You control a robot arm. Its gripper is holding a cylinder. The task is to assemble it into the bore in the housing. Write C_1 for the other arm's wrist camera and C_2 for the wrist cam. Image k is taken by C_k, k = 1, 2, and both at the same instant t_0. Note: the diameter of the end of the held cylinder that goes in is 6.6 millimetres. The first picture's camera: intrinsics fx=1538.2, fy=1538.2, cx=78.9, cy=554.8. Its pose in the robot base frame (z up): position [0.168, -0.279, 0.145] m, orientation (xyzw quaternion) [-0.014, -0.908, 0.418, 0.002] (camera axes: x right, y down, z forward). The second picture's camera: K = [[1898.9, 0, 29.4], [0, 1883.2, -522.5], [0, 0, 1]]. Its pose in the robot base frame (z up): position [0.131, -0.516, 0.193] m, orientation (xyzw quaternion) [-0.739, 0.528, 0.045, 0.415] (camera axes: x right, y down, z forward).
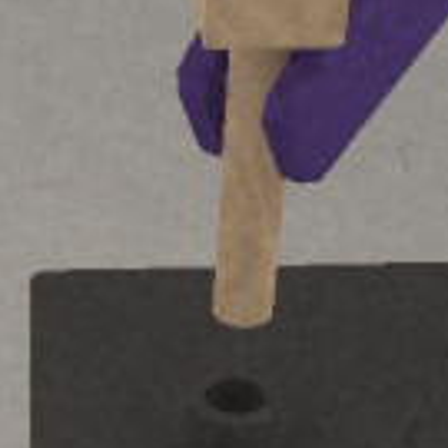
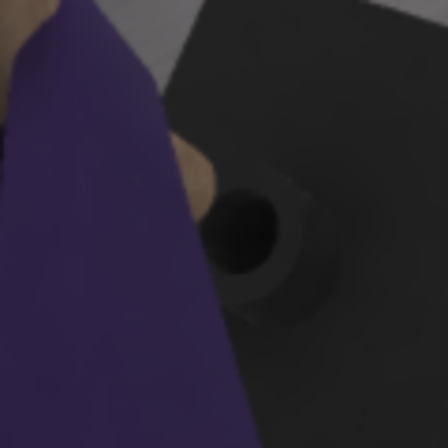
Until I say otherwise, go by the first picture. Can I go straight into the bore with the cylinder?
Yes. It's lined up and straight, so slide it straight in.
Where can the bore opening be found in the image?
(236, 396)
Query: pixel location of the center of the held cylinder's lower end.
(242, 310)
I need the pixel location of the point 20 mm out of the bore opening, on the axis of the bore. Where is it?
(246, 244)
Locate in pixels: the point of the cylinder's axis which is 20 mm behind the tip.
(255, 145)
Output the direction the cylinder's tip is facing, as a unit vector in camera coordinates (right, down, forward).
[0.00, 0.76, 0.65]
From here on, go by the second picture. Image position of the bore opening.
(239, 230)
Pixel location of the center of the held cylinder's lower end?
(178, 188)
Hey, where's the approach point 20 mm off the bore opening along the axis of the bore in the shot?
(129, 153)
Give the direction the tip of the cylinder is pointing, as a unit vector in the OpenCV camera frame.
[0.51, 0.56, 0.65]
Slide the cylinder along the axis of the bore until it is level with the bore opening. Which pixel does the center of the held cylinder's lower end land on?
(240, 231)
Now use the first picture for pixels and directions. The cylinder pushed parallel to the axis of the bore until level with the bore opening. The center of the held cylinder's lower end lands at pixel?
(236, 395)
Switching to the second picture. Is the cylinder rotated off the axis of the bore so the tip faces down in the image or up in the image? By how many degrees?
0 degrees
